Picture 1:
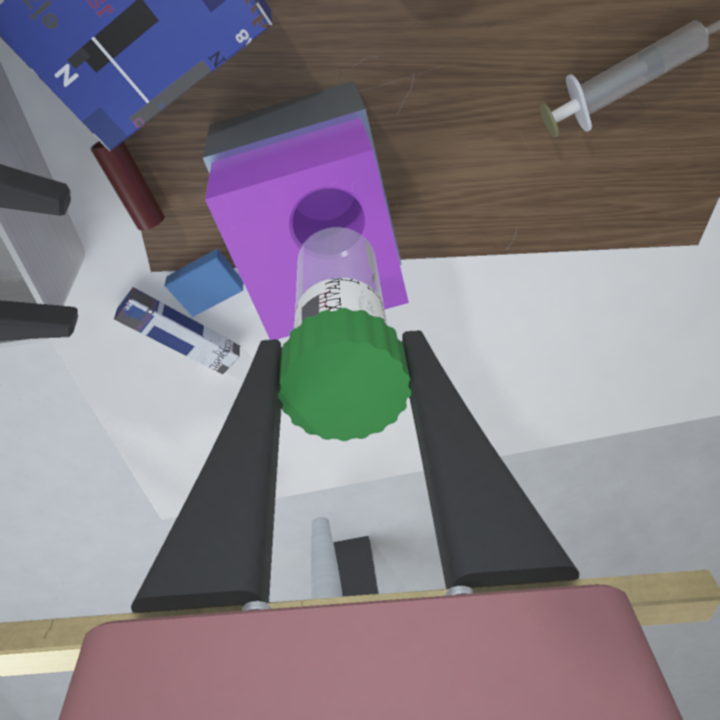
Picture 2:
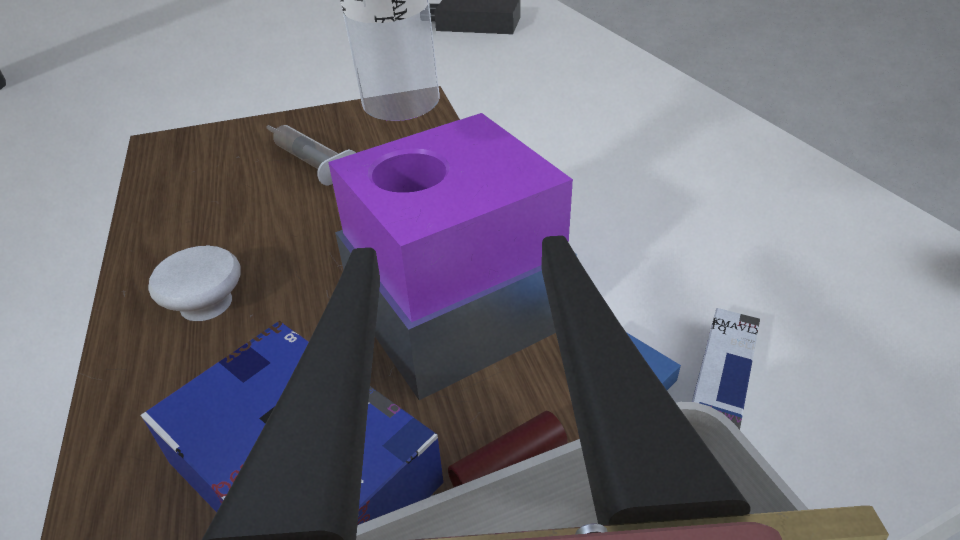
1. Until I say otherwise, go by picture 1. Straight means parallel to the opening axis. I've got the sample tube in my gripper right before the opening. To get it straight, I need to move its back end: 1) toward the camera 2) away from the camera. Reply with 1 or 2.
2
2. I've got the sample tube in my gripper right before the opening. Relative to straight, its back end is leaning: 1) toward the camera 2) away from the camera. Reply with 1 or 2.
1
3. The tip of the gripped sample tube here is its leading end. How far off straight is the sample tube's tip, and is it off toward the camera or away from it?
3°, away from the camera
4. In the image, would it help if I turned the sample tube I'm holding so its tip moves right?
No
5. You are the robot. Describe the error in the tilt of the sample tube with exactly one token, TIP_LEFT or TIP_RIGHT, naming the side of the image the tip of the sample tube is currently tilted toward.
TIP_RIGHT
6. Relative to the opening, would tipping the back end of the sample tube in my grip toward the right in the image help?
Yes
